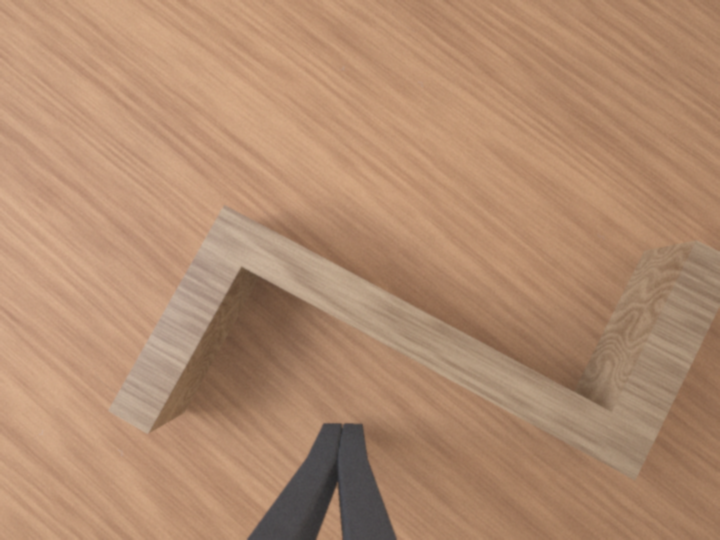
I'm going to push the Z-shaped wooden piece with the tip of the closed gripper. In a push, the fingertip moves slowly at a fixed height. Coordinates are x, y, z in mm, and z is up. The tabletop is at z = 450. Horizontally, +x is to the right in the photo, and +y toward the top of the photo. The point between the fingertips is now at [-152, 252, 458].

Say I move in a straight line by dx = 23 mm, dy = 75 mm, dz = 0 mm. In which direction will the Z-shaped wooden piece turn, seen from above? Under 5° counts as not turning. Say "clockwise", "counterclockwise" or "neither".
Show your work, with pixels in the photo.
The push goes from [342, 436] to [410, 218].
In the photo, it goes mostly up.
The center of mass is at [417, 334].
The push's line passes left of the center of mass.
Pushing up, left of the center of mass, turns it clockwise.
Answer: clockwise

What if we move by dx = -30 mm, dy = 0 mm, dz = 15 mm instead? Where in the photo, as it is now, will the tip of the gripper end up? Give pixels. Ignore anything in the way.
[241, 450]
